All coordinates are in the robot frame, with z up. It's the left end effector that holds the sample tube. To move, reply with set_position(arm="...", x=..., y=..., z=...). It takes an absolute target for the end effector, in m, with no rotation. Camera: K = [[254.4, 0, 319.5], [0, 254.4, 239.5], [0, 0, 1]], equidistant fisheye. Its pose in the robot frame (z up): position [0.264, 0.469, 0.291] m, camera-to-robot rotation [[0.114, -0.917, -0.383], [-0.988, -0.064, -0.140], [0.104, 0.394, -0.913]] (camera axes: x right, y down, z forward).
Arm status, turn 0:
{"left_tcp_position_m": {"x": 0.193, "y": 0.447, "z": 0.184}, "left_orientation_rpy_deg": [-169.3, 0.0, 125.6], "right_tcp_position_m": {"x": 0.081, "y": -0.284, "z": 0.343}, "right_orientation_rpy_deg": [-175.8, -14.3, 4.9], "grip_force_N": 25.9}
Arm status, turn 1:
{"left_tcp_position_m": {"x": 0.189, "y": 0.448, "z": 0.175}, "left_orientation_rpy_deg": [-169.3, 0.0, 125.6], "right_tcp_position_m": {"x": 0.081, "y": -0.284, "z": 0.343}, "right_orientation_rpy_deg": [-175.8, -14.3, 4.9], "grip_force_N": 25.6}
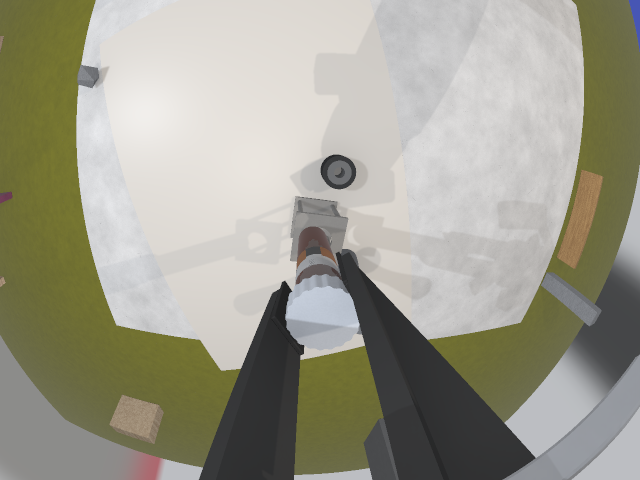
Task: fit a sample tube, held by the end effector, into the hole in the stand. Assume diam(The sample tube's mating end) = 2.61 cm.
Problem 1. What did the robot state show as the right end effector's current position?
{"x": 0.081, "y": -0.284, "z": 0.343}

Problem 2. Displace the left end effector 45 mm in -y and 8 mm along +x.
set_position(arm="left", x=0.197, y=0.403, z=0.175)

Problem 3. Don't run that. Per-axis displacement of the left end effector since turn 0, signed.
{"x": -0.004, "y": 0.001, "z": -0.009}

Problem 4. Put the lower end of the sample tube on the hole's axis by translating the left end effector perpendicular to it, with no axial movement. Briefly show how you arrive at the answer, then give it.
Now at {"x": 0.189, "y": 0.448, "z": 0.175}
Move by {"x": -0.006, "y": -0.006, "z": 0.000}
x: 0.189 - 0.006 = 0.183
y: 0.448 - 0.006 = 0.442
z: 0.175 + 0.000 = 0.175
So: set_position(arm="left", x=0.183, y=0.442, z=0.175)
